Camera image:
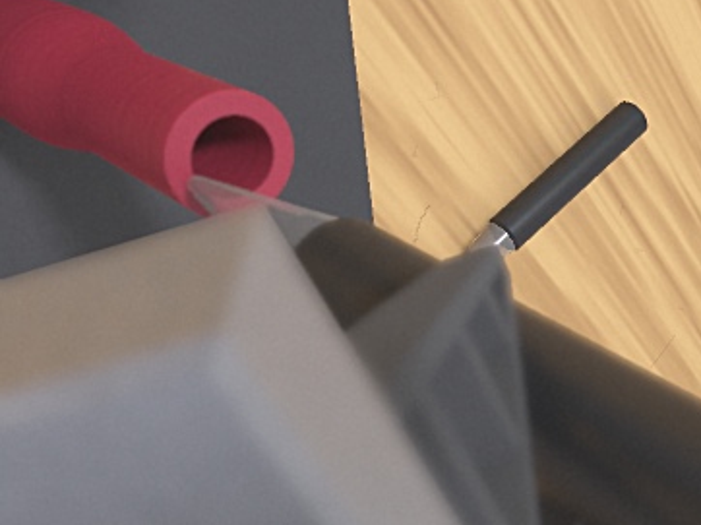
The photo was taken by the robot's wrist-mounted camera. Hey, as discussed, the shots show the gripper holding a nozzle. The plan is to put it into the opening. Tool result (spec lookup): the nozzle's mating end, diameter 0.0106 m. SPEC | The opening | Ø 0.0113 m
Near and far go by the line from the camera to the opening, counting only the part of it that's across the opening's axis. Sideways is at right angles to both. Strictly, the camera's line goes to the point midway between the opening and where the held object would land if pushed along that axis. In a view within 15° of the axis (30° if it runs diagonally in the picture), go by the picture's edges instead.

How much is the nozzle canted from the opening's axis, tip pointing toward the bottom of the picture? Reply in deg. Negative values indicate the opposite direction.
-1

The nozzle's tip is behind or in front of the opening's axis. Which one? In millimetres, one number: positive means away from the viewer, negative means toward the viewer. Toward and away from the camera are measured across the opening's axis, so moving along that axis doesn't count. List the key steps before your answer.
Tip at (195, 183), opening at (233, 157)
Gap along the axis ≈ 1.3 mm
Pushed straight in, it lands at (191, 181)
Its miss has a component of 24.6 px toward the viewer
Scale that way ≈ 7.41 px/mm
Offset = 24.6 / 7.41 = 3.3 mm
Final answer: -3.3

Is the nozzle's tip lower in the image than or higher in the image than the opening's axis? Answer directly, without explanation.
lower

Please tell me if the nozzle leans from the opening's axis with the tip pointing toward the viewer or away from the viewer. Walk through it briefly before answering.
If it were straight, the nozzle would be seen about 27° from end-on
It's seen about 25° from end-on
Its tail end leans 27 - 25 = 2° toward the viewer, so its tip points away from the viewer
Final answer: away
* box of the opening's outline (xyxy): [190, 114, 274, 198]
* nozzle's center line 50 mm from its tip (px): (402, 313)
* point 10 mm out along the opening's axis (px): (269, 174)
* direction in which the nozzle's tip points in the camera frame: [-0.67, -0.29, 0.68]
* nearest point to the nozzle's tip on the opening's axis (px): (237, 159)
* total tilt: 2°
